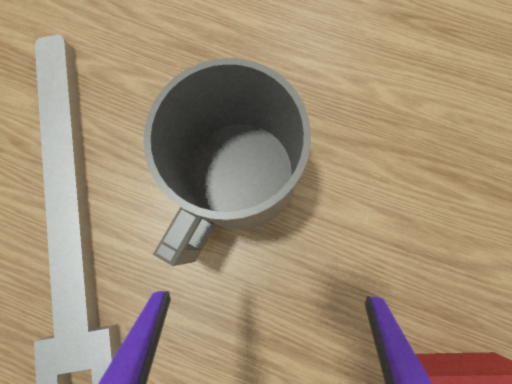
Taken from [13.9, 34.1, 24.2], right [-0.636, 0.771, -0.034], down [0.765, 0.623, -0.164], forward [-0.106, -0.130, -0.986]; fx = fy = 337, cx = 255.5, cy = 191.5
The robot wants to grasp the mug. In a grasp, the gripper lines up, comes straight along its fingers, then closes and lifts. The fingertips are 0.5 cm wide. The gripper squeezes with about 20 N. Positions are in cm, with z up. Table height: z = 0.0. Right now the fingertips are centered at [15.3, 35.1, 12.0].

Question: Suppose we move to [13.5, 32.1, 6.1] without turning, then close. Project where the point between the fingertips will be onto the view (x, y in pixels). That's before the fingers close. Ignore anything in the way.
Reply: [244, 218]

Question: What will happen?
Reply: A finger hits the mug on the way in.
